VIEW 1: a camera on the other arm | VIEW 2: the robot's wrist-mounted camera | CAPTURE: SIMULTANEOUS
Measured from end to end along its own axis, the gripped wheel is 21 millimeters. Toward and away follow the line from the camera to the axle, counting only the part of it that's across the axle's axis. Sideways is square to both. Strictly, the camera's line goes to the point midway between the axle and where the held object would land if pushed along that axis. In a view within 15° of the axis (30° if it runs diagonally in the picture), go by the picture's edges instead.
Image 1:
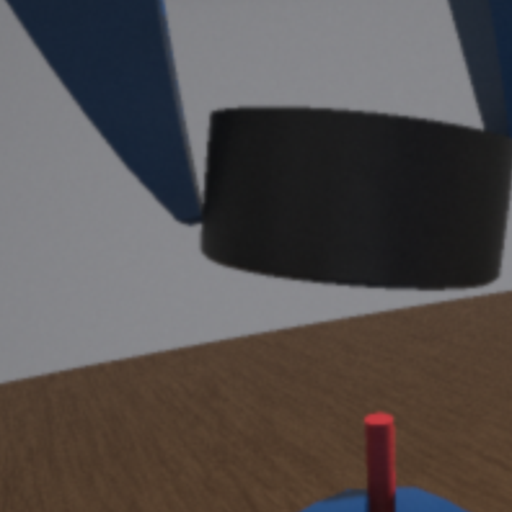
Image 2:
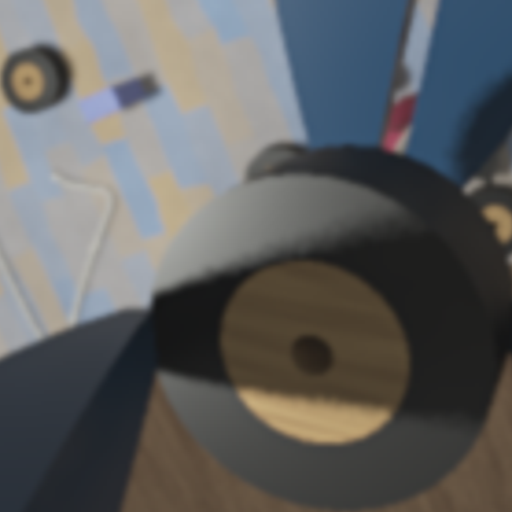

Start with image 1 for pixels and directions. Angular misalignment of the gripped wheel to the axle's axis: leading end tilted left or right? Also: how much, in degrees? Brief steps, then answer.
Leading end at [350, 261]
20 mm back along its center line: [363, 132]
If it were straight, that would be at [346, 131]
The difference has a component of 17.1 px right
At about 6.67 px/mm, that's 17.1 / 6.67 = 2.6 mm
Its tail end leans asin(2.6 / 20) = 7° that way, so its leading end points left
Answer: 7° left

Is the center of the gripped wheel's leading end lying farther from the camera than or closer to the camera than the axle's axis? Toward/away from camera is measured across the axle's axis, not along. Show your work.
Image 1: leading end at [350, 261], axle at [378, 419]
Image 2: leading end at [359, 299], axle at [360, 265]
Let g be the gap along the axis, d the offset away from image 1's camera, and s the offset to the right in image 1
s ≈ -3.7 mm
In image 1 it looks 24.4 mm out along the axis: 0.92 g + 0.4 d + 0.01 s = 24.4
In image 2 it looks 4.4 mm out along the axis: 0.34 g + 0.9 d + 0.26 s = 4.4
Solving: g = 28.7 mm, d = -4.9 mm
Answer: closer

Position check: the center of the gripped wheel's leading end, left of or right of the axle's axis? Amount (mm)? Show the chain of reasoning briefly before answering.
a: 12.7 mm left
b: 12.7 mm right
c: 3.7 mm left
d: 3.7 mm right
Leading end at [350, 261], axle at [378, 419]
Gap along the axis ≈ 28.9 mm
Pushed straight on, it lands at [357, 432]
Its miss has a component of 21.8 px left
Scale that way ≈ 5.83 px/mm
Offset = 21.8 / 5.83 = 3.7 mm
Answer: c
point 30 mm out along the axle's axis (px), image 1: [373, 248]
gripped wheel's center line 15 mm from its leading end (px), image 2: [327, 337]
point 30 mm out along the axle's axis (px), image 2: [328, 328]
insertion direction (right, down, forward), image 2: [0.16, -0.17, 0.97]
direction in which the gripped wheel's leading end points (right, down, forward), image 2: [0.29, -0.17, 0.94]
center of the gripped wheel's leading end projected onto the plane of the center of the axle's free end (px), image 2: [385, 242]
